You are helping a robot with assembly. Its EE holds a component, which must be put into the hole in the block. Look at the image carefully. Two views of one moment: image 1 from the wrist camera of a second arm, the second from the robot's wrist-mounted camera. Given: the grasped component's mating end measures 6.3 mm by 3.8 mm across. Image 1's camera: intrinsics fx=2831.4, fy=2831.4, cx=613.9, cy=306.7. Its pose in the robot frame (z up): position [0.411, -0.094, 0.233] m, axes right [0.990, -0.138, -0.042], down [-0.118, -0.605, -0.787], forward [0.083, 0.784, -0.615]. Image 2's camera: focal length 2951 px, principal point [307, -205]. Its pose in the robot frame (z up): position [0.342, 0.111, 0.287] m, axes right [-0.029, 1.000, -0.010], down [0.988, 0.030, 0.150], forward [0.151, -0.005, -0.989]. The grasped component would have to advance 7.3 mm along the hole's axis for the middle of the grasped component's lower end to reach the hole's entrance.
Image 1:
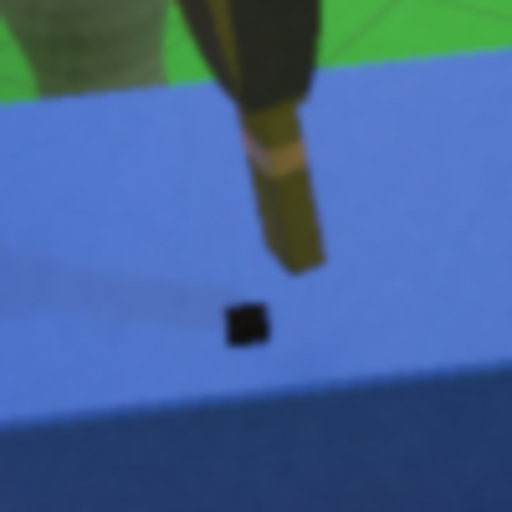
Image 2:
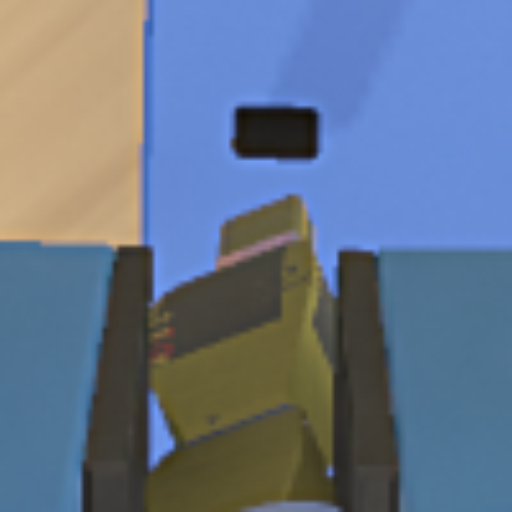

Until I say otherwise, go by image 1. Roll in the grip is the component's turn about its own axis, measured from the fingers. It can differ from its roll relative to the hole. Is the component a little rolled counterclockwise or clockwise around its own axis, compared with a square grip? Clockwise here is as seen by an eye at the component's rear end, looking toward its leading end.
Counterclockwise
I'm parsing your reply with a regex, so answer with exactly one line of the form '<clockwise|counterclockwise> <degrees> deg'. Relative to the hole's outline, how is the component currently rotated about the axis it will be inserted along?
counterclockwise 23.3 deg
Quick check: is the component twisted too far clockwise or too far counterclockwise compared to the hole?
counterclockwise
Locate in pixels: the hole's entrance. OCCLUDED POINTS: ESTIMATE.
[247, 324]
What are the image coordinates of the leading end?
[296, 254]
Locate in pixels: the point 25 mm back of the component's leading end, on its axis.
[248, 15]
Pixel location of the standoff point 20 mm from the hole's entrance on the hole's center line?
[218, 140]
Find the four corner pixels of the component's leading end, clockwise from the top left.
[261, 246], [299, 229], [331, 263], [292, 280]
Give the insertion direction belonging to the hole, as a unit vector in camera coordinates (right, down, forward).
[0.04, 0.79, 0.62]
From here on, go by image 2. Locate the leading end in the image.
[268, 230]
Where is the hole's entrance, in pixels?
[276, 132]
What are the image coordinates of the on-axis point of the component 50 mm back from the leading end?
[247, 461]
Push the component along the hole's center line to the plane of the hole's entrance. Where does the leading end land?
[270, 201]
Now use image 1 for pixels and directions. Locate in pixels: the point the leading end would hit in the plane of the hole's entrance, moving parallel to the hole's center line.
[305, 319]
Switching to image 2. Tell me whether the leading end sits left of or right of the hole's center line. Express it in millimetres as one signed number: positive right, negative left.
0
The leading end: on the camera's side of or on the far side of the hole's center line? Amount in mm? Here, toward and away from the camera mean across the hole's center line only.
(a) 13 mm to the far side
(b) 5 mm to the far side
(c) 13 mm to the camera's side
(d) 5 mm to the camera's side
b
